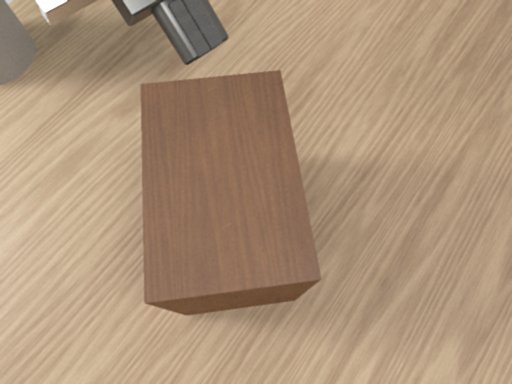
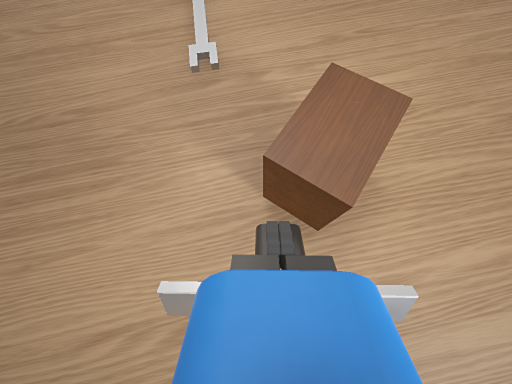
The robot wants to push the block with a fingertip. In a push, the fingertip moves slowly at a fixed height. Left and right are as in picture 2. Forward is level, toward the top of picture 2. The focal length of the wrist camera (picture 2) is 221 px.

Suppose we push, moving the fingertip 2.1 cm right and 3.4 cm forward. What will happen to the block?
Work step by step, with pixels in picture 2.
The push goes from (277, 228) to (307, 179).
In picture 2, it goes mostly up.
The center of mass is at (323, 156). Projected to the push's height, it's at (332, 140).
The push's line passes through the center of mass.
Pushing up, through the center of mass, slides it with almost no turn.
Answer: It slides along with almost no turn.
